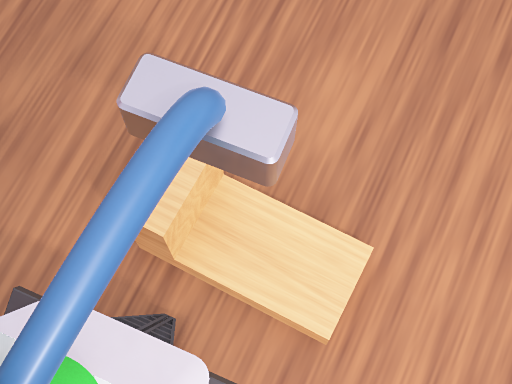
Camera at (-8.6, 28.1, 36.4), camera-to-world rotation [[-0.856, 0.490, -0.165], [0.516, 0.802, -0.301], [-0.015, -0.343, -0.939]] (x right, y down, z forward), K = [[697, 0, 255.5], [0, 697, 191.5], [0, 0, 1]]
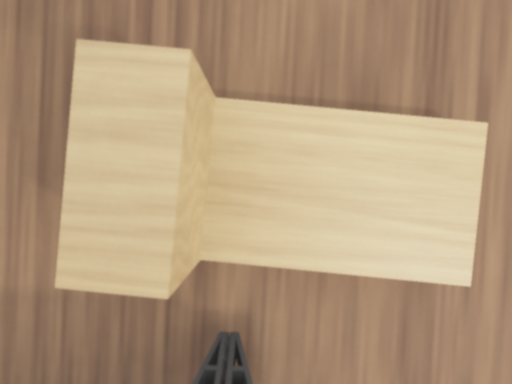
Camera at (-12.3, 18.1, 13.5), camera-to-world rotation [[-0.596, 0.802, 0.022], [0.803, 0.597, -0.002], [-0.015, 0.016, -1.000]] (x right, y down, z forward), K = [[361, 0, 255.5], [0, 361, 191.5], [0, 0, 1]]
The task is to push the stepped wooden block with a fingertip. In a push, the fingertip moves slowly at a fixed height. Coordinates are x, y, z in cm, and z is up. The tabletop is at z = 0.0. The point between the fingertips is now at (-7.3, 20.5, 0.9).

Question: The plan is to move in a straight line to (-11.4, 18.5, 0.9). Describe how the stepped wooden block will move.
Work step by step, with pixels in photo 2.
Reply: The push goes from (229, 341) to (253, 212).
In photo 2, it goes mostly up.
The center of mass is at (260, 184).
The push's line passes through the center of mass.
Pushing up, through the center of mass, slides it with almost no turn.
Answer: It slides along with almost no turn.
